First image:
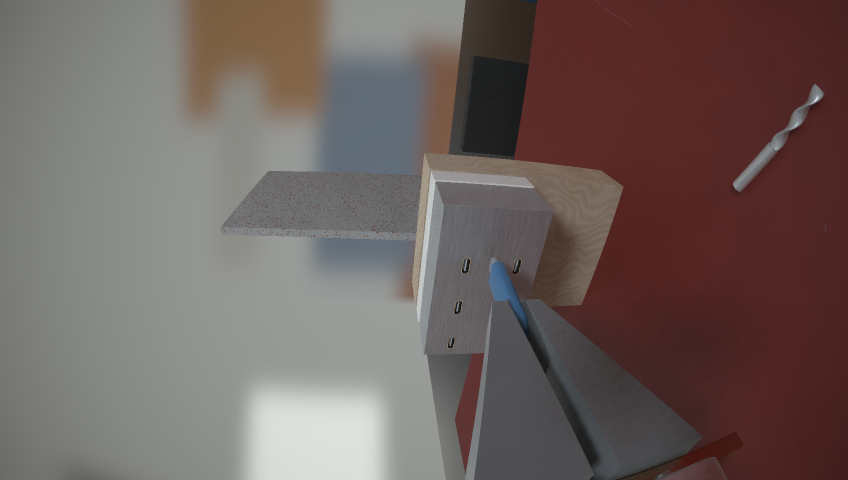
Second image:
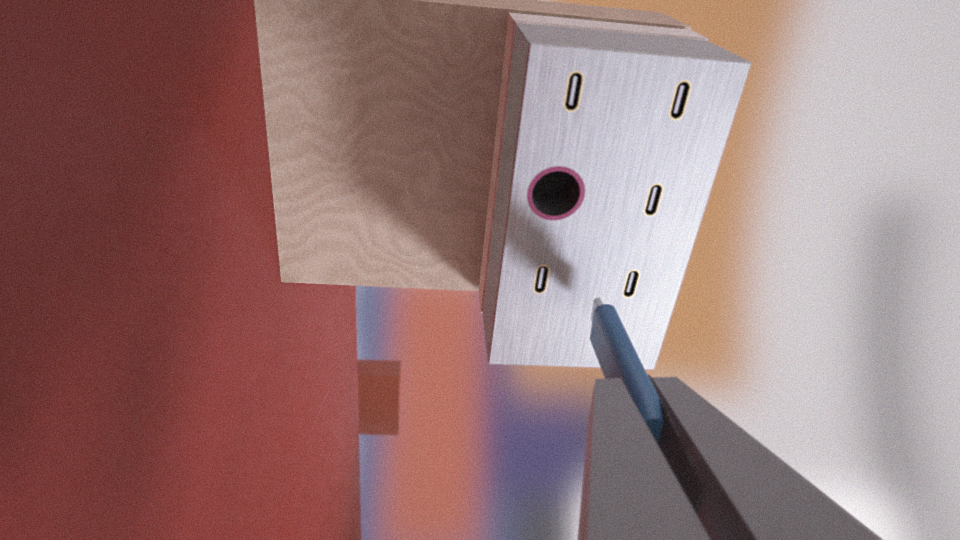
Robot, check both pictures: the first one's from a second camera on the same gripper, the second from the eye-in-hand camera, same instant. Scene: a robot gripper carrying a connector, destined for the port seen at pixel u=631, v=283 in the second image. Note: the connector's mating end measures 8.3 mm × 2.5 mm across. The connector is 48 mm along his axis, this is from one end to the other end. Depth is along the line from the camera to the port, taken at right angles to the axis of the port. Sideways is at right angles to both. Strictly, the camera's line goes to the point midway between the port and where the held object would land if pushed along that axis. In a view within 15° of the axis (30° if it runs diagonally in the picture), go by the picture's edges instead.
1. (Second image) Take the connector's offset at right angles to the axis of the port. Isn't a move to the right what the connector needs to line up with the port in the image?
Yes
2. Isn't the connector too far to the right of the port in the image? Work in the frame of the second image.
No
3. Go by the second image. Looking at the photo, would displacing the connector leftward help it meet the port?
No
